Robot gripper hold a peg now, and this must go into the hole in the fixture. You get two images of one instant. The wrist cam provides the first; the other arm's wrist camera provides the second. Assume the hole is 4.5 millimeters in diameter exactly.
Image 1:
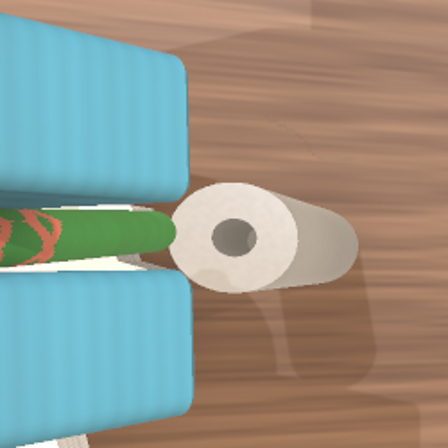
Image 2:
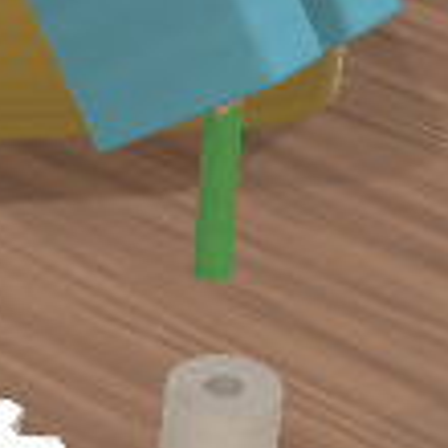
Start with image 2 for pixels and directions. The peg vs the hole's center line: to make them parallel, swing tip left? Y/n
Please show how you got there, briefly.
Tip at x=212, y=271
10 mm back along its center line: x=217, y=193
If it were straight, that would be at x=220, y=191
The difference has a component of 2.9 px left
At about 9.42 px/mm, that's 2.9 / 9.42 = 0.3 mm
Its back end leans asin(0.3 / 10) = 2° that way, so its tip points right
Answer: yes
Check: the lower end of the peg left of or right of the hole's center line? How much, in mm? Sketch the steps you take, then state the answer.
Tip at x=212, y=271, hole at x=224, y=386
Gap along the axis ≈ 13.4 mm
Pushed straight in, it lands at x=202, y=374
Its miss has a component of 23.5 px left
Scale that way ≈ 9.04 px/mm
Offset = 23.5 / 9.04 = 2.6 mm
Answer: 2.6 mm left
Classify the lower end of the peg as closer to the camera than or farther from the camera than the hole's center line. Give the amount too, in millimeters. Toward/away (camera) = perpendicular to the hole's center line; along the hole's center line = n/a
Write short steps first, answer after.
Image 2: tip at x=212, y=271, hole at x=224, y=386
Image 1: tip at x=151, y=231, hole at x=234, y=237
Let g be the gap along the axis, d the offset away from image 2's camera, and s the offset to the right in image 2
s ≈ -2.6 mm
In image 2 it looks 12.3 mm out along the axis: 0.84 g + 0.55 d = 12.3
In image 1 it looks 0.2 mm across the axis (down is positive): -0.76 d - 0.65 s = 0.2
Solving: g = 13.4 mm, d = 2.0 mm
Answer: 2.0 mm farther
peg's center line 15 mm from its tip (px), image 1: x=71, y=234
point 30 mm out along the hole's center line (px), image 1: x=111, y=225
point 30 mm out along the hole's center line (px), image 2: x=249, y=148
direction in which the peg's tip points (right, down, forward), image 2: [0.04, 0.76, 0.65]
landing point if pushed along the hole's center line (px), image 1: x=201, y=236
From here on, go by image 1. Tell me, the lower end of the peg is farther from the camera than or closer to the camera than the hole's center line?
farther
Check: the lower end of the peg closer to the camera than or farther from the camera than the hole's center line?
farther
